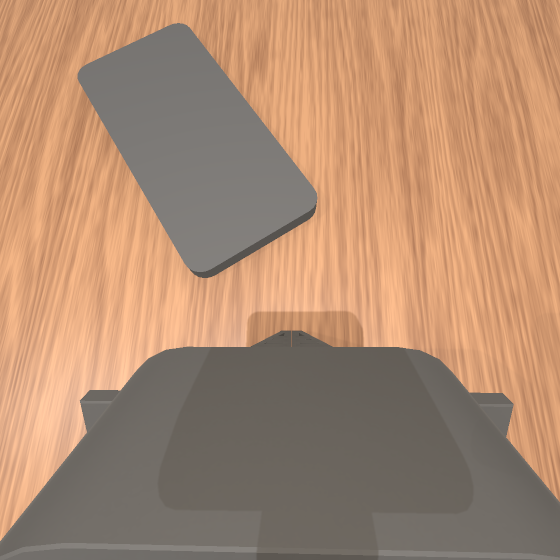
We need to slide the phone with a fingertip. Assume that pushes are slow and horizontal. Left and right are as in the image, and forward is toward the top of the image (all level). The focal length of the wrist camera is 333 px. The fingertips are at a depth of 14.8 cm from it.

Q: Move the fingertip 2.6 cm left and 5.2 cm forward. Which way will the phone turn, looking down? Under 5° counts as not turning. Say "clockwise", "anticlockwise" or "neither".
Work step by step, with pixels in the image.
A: The push goes from (291, 337) to (238, 231).
In the image, it goes mostly up.
The center of mass is at (190, 136).
The push's line passes through the center of mass.
Pushing up, through the center of mass, slides it with almost no turn.
Answer: neither

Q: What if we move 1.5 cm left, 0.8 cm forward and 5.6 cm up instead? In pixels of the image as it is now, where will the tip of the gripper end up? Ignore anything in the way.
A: (240, 286)

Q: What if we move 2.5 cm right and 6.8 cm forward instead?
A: (339, 201)

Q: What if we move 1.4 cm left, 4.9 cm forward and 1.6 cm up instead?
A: (259, 222)
